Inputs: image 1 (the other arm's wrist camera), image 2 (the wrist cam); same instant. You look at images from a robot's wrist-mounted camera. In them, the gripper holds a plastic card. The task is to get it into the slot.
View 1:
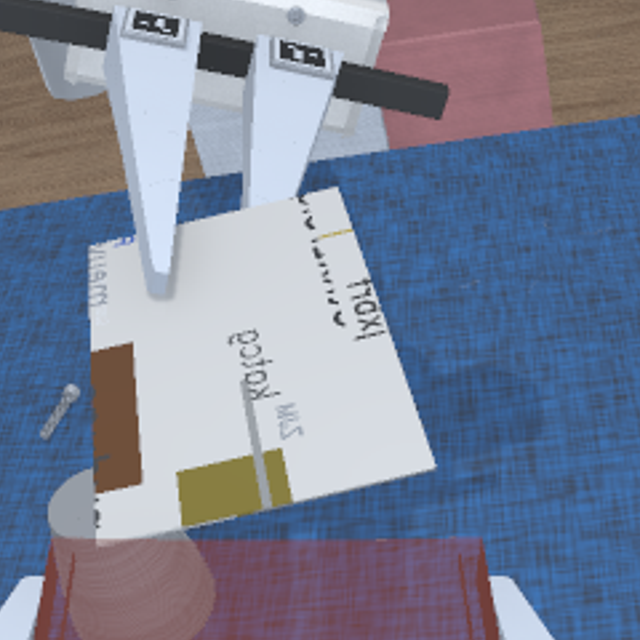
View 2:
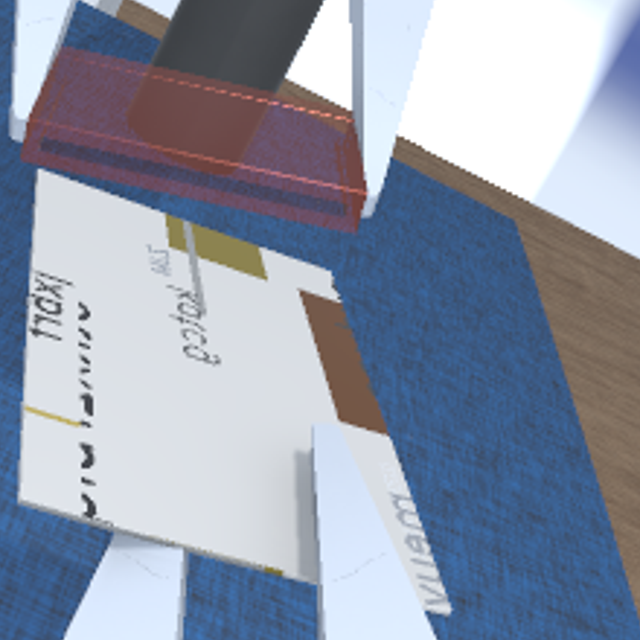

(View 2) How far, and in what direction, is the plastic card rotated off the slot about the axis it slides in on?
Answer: 11 degrees clockwise
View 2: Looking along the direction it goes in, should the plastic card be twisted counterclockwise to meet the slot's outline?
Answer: Yes.
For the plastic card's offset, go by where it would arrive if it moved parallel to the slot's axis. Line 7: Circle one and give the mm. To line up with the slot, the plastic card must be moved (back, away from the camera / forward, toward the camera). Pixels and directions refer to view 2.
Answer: Forward, toward the camera, 2.9 mm
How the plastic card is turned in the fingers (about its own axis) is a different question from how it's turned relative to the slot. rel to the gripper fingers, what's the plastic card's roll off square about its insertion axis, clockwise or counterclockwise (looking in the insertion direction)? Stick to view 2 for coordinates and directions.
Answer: clockwise
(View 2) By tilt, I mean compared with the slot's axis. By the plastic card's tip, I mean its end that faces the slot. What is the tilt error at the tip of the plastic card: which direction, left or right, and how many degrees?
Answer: Left, 7°
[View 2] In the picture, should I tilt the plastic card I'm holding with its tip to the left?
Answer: No
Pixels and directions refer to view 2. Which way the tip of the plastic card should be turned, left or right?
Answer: It should be turned to the right.
